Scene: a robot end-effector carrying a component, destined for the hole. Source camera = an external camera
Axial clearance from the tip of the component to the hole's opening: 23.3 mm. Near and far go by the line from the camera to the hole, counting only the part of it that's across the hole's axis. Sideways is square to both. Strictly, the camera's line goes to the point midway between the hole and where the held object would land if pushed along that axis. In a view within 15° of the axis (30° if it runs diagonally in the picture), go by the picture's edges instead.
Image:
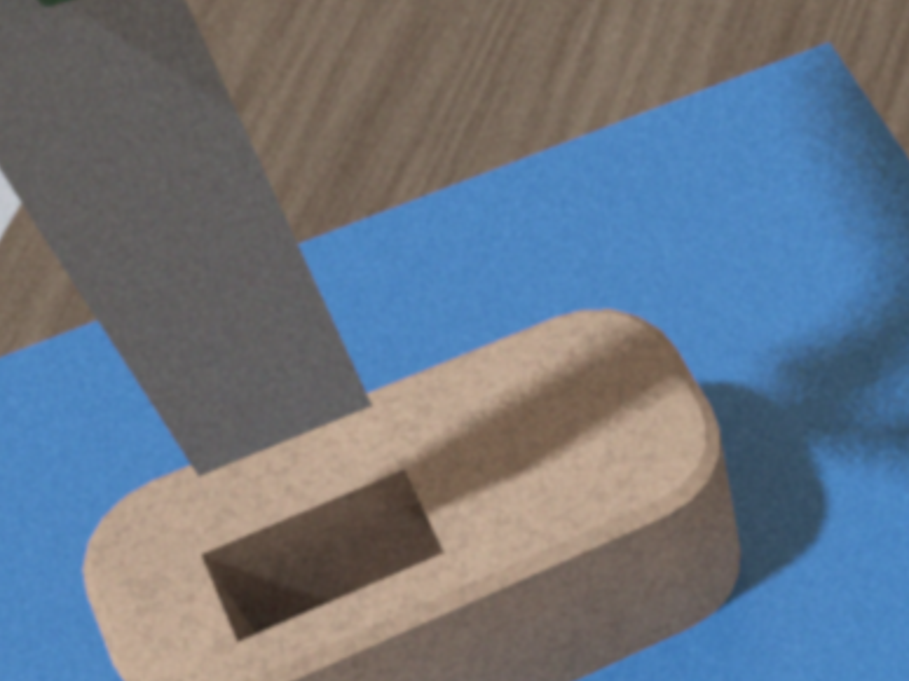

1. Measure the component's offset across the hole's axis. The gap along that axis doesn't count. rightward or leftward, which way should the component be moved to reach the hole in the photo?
leftward

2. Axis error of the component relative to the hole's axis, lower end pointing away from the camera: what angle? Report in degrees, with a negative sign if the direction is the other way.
0

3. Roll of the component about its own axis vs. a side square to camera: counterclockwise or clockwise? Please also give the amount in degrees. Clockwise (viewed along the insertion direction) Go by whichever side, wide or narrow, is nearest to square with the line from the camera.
clockwise, 3°
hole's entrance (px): (323, 553)
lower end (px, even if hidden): (278, 422)
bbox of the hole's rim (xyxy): [200, 469, 444, 642]
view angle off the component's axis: 37°
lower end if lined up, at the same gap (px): (255, 435)
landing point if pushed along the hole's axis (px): (344, 540)
